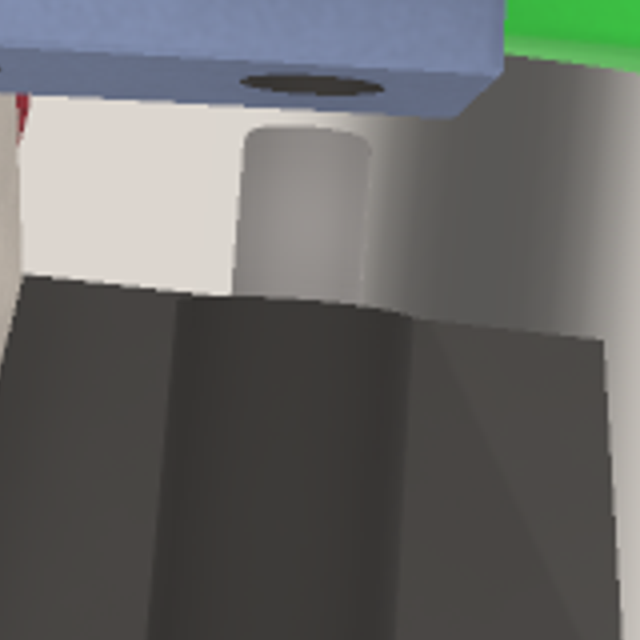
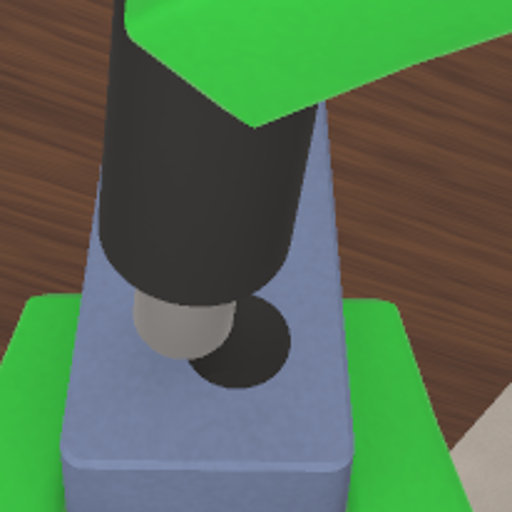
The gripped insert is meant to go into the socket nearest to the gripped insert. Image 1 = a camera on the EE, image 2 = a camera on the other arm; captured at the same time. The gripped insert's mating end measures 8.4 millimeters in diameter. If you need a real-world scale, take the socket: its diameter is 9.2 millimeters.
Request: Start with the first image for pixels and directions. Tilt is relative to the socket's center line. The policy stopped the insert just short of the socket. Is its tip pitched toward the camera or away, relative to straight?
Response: Its tip is pitched away from the camera.
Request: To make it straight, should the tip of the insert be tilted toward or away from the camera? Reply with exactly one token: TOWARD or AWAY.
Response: TOWARD
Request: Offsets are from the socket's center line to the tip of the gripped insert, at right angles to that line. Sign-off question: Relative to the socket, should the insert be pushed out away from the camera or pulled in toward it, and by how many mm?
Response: In toward the camera, 4.6 mm
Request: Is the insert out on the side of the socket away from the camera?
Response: Yes
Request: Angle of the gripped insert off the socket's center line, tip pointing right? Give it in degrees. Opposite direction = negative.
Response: 1
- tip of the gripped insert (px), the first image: (308, 138)
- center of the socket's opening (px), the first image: (312, 85)
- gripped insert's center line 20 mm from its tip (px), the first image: (284, 452)
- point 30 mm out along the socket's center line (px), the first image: (286, 578)
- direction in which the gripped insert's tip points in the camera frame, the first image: [0.07, -0.96, 0.26]
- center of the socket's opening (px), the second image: (236, 338)
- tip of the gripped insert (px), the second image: (182, 317)
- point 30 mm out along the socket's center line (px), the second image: (247, 75)
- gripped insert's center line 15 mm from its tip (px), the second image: (200, 190)
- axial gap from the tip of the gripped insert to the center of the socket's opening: 2.9 mm
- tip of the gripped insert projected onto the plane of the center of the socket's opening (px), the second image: (182, 338)
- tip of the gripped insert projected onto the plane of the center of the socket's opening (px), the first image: (310, 94)
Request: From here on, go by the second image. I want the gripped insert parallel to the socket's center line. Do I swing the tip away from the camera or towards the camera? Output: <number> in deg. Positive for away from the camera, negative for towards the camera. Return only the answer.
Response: 1
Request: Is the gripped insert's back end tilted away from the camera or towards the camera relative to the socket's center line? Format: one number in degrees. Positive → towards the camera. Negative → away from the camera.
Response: -1
